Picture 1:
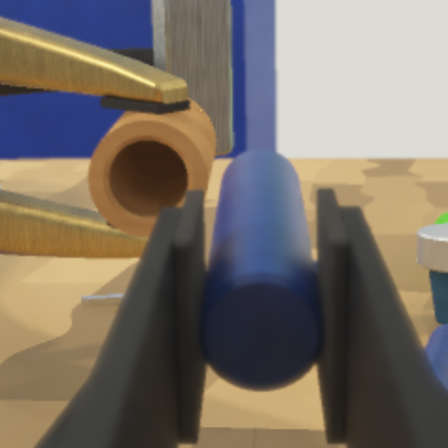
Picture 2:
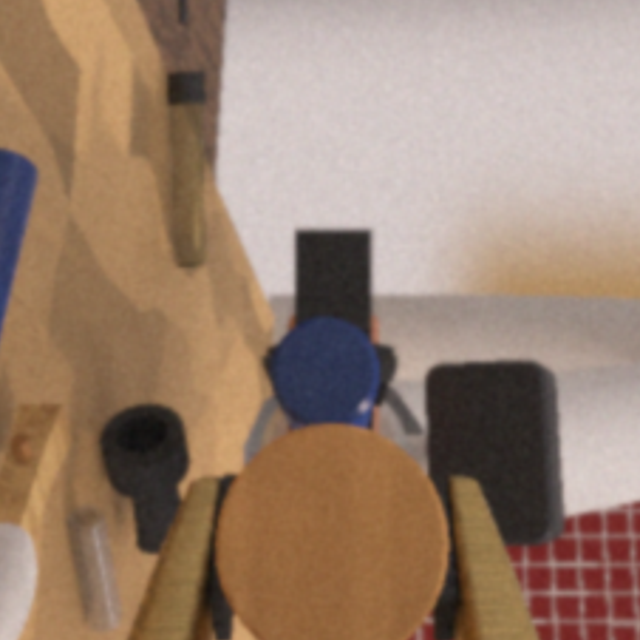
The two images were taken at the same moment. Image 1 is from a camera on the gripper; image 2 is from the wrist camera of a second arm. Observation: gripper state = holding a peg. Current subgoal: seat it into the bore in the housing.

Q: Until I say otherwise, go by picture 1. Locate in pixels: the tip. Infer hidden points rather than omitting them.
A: (260, 186)
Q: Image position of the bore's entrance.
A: (147, 180)
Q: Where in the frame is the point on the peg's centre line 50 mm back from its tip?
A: (260, 266)
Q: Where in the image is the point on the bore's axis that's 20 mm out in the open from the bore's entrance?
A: (135, 205)
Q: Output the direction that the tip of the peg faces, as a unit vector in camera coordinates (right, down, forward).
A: [0.03, -0.30, 0.95]
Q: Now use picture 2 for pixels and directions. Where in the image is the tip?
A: (324, 371)
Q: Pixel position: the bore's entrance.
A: (334, 538)
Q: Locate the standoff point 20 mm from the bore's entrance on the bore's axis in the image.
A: (334, 537)
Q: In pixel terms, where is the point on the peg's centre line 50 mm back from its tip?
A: (328, 406)
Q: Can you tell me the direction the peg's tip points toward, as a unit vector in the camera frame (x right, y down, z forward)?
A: [0.00, -0.29, -0.96]
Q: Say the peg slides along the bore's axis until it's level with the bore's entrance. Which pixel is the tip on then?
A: (324, 370)
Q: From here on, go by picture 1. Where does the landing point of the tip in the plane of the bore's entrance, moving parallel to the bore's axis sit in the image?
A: (260, 185)
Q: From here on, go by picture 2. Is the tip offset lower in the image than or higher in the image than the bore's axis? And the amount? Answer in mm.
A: higher, 20.7 mm
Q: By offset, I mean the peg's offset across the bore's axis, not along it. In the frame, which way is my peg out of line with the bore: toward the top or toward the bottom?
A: top
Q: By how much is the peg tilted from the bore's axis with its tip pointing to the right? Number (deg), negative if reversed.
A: 0.0
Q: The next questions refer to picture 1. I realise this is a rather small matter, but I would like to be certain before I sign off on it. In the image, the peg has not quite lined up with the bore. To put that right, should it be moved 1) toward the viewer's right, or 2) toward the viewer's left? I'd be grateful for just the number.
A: 2
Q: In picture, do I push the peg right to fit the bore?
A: No
